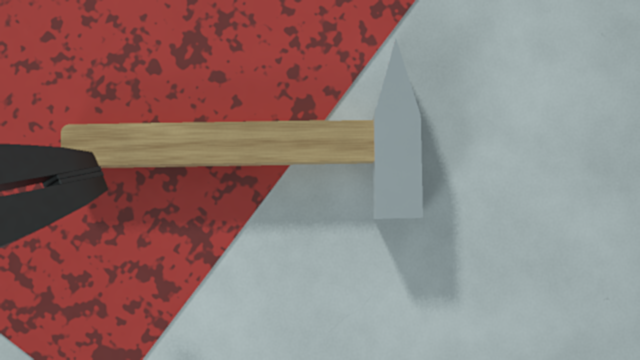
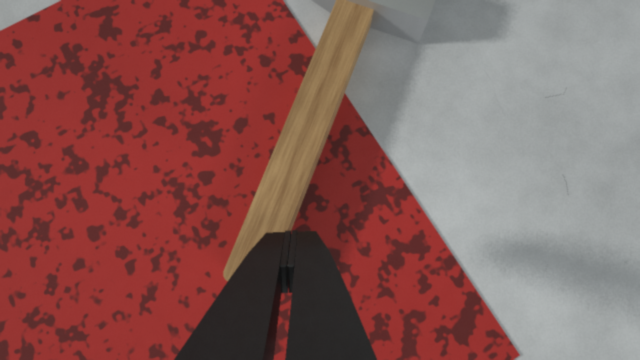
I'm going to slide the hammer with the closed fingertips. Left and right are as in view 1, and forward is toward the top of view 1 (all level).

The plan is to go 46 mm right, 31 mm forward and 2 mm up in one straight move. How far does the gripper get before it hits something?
All the way
